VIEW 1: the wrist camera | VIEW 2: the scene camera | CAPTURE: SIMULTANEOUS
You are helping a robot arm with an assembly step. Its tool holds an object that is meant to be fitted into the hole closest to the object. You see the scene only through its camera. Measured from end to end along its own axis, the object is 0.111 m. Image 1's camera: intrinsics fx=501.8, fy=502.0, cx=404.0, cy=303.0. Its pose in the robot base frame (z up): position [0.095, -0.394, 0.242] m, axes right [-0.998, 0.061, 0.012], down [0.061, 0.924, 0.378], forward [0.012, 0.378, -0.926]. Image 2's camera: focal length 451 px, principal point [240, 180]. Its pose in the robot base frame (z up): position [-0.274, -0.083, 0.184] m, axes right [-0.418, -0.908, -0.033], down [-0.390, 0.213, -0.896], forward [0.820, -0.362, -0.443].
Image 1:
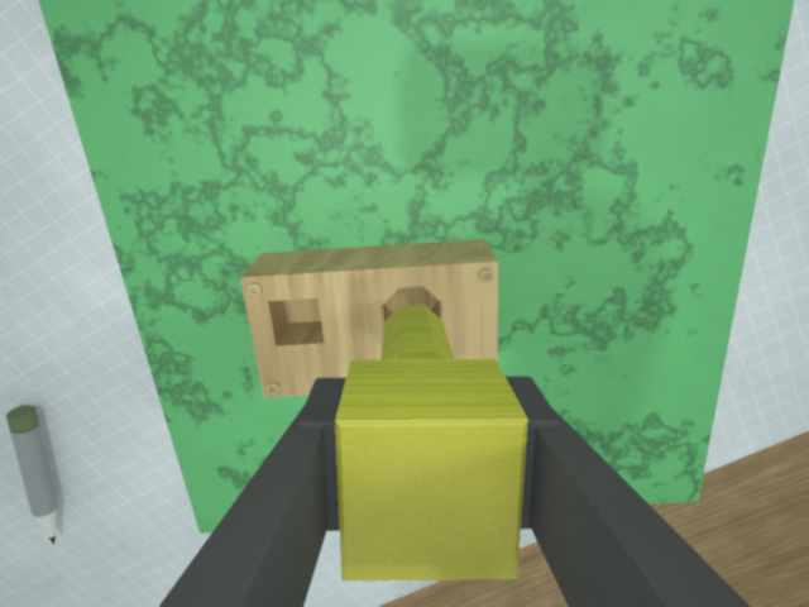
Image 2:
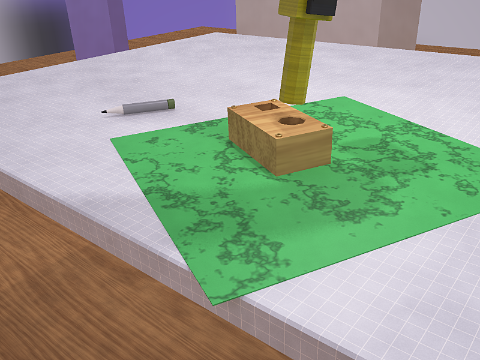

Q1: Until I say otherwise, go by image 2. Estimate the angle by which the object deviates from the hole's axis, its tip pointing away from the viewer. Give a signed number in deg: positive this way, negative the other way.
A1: -4
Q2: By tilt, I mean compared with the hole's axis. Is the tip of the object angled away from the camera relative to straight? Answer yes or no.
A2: no
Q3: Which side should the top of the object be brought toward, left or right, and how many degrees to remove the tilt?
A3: Left, 7°
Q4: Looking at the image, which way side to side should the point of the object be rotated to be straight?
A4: Right
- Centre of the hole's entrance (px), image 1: [412, 315]
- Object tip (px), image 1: [413, 333]
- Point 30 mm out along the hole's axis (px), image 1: [414, 346]
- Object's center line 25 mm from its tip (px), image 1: [415, 354]
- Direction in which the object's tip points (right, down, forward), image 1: [-0.01, -0.24, 0.97]
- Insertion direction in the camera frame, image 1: [-0.01, -0.38, 0.93]
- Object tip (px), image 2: [291, 101]
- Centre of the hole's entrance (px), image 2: [291, 120]
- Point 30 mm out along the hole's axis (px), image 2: [291, 90]
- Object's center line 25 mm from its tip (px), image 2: [295, 75]
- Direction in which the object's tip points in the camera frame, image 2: [-0.10, 0.91, 0.40]
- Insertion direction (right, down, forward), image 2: [0.03, 0.90, 0.44]
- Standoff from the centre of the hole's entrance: 19.0 mm
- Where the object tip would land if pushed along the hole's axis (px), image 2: [291, 120]
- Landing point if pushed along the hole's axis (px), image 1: [412, 315]
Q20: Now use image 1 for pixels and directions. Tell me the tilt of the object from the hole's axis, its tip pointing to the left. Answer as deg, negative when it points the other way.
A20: 1
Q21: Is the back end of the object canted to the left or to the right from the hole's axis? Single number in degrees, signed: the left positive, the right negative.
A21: -1
